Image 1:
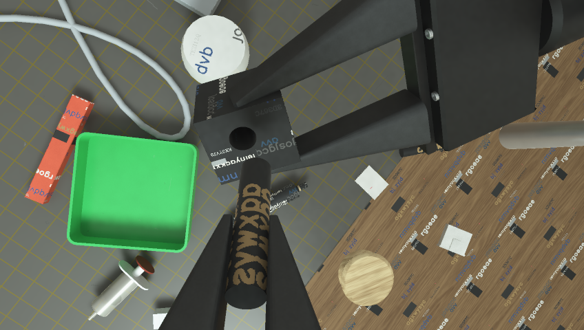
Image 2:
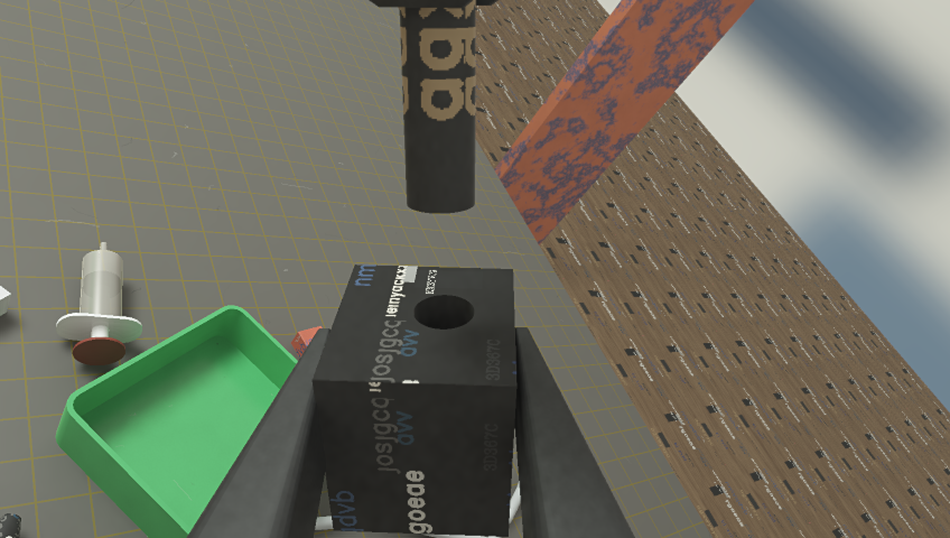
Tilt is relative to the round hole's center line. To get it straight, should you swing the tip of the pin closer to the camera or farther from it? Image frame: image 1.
farther
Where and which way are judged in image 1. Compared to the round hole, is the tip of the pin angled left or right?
Right.
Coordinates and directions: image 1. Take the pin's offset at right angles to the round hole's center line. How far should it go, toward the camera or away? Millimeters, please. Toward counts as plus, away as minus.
-1 mm
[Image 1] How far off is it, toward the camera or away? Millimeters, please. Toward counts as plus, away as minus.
+1 mm
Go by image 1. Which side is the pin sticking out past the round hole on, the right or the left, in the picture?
right
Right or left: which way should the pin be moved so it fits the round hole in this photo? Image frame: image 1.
left
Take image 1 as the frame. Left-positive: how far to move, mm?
4 mm
